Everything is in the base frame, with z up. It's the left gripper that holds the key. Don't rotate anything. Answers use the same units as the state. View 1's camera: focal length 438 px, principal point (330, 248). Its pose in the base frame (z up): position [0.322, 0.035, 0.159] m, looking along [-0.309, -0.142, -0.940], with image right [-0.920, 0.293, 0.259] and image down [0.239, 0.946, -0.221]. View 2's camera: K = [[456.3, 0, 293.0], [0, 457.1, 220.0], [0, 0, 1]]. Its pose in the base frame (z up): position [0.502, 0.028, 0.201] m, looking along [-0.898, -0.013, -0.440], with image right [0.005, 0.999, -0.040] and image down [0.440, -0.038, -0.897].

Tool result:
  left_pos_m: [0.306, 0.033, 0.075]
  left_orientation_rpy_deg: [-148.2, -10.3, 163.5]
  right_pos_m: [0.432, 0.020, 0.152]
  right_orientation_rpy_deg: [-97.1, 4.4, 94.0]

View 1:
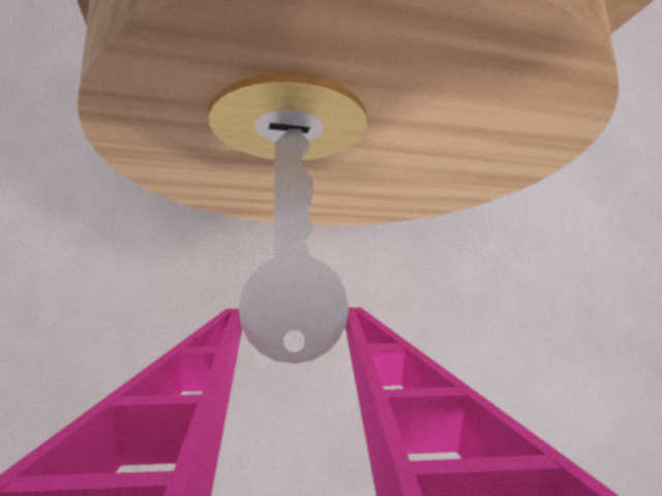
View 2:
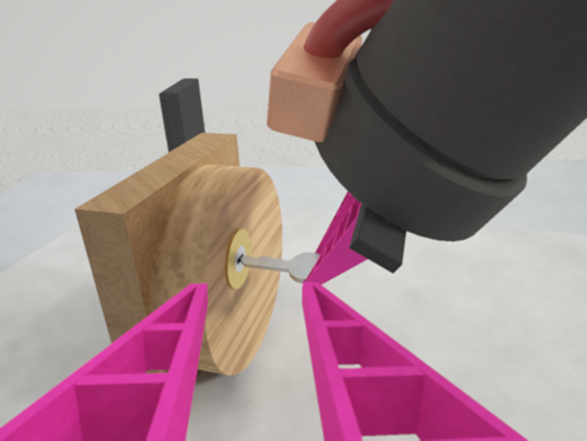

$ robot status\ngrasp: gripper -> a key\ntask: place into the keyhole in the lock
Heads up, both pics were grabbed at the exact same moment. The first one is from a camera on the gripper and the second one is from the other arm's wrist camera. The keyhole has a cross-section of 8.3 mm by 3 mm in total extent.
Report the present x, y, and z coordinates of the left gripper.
[0.306, 0.033, 0.075]
